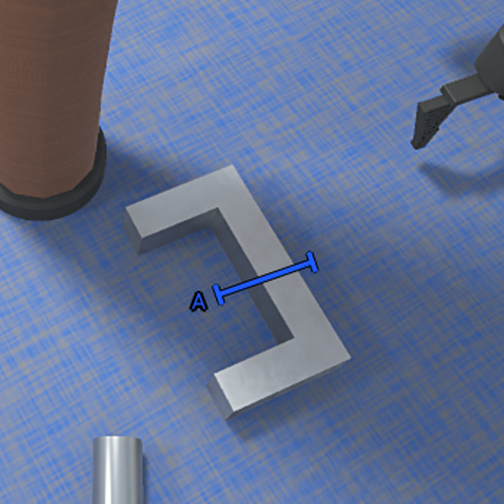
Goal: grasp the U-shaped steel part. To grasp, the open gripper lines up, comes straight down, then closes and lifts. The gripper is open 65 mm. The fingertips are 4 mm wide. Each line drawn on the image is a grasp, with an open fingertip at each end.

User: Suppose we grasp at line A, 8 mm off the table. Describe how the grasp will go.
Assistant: It's held firmly, and lifts cleanly.
